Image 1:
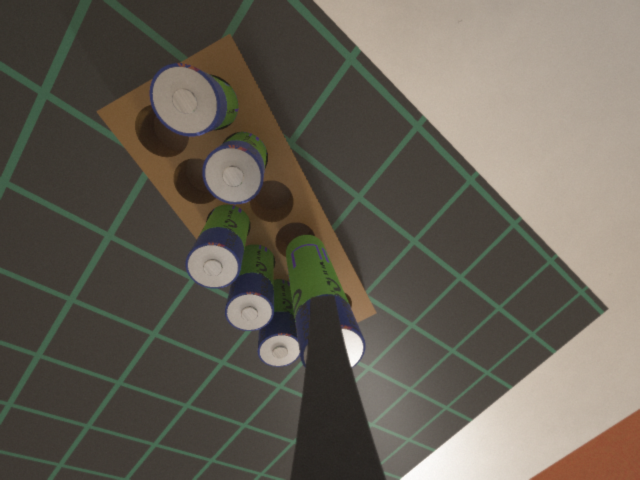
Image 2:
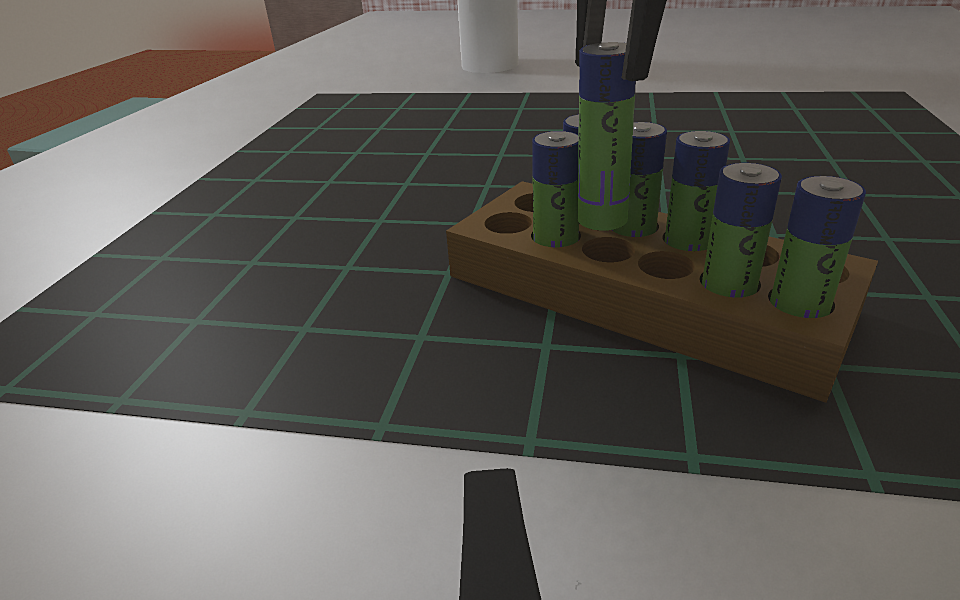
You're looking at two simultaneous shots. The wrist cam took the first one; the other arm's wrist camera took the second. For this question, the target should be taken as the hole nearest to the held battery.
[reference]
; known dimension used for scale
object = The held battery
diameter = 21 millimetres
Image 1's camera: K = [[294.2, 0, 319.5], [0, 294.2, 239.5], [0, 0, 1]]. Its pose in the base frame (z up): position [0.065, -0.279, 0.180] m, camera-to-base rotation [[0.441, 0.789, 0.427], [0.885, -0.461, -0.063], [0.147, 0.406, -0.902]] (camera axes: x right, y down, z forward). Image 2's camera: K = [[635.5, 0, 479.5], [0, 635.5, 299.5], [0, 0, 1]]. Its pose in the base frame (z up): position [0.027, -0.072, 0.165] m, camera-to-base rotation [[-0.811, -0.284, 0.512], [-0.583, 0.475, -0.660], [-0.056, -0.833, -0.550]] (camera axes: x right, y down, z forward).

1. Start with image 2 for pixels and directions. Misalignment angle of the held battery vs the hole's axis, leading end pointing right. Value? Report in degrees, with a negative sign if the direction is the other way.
1
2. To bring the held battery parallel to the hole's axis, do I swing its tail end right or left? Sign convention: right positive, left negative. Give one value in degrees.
1
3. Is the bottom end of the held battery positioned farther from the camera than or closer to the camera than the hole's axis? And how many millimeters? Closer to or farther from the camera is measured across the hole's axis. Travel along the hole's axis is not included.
Closer, 3 mm
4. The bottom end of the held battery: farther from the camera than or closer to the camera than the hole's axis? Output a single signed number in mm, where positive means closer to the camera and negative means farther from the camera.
3
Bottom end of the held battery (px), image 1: [305, 252]
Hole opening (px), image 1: [295, 241]
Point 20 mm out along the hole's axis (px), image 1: [298, 257]
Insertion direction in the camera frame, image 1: [-0.15, -0.41, 0.90]
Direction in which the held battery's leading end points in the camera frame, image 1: [-0.17, -0.41, 0.90]
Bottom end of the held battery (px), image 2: [602, 219]
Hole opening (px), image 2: [608, 249]
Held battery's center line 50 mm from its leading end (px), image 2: [606, 102]
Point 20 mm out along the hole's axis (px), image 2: [610, 208]
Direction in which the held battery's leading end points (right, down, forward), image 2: [0.08, 0.83, 0.56]
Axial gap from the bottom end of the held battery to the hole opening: 16 mm
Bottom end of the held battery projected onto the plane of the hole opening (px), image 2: [600, 251]
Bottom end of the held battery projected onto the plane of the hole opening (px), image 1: [302, 240]
